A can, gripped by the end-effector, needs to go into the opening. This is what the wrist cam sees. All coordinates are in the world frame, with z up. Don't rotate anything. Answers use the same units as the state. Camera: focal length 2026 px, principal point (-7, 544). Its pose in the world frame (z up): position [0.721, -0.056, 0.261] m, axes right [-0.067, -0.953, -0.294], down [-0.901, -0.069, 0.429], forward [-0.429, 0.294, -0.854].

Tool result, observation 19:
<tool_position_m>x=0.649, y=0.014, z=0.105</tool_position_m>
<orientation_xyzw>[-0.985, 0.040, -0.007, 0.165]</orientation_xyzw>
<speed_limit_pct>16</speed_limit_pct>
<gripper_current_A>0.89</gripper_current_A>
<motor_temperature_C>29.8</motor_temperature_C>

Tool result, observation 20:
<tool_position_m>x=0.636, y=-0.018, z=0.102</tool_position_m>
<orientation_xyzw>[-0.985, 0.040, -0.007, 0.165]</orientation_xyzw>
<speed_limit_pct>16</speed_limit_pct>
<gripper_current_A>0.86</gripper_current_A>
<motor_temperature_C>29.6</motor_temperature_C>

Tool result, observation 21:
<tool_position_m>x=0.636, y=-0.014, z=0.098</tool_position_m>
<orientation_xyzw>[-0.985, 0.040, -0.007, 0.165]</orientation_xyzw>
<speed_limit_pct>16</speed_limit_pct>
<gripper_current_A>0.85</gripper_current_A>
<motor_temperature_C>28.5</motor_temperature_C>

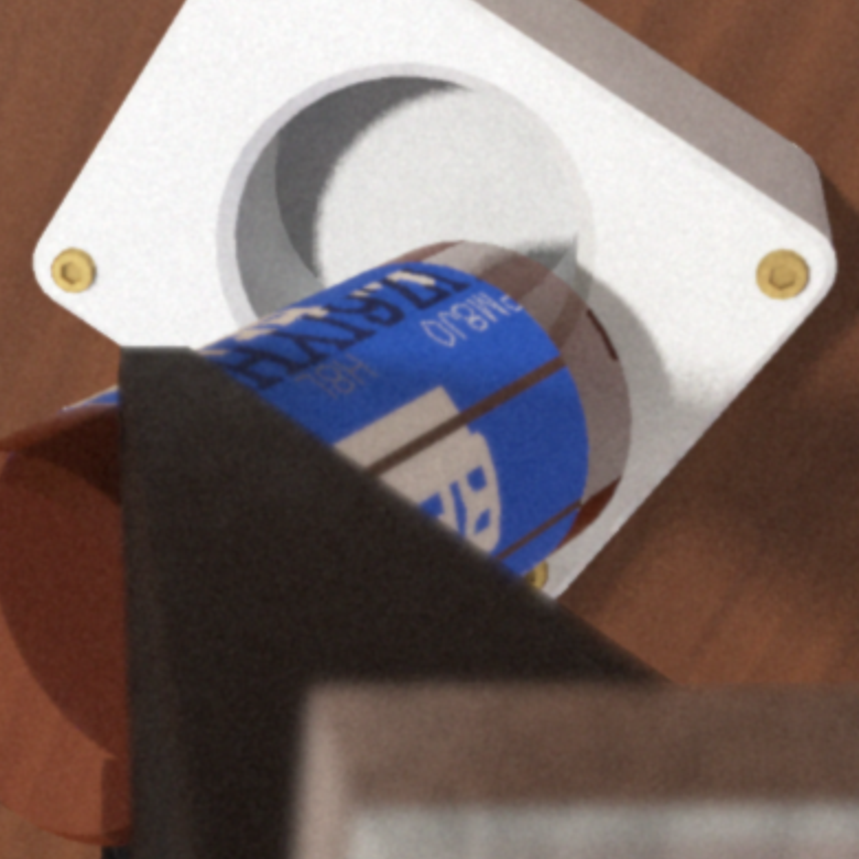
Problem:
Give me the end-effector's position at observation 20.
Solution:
x=0.636, y=-0.018, z=0.102
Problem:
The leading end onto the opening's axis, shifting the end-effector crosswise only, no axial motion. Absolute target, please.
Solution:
x=0.650, y=-0.003, z=0.098
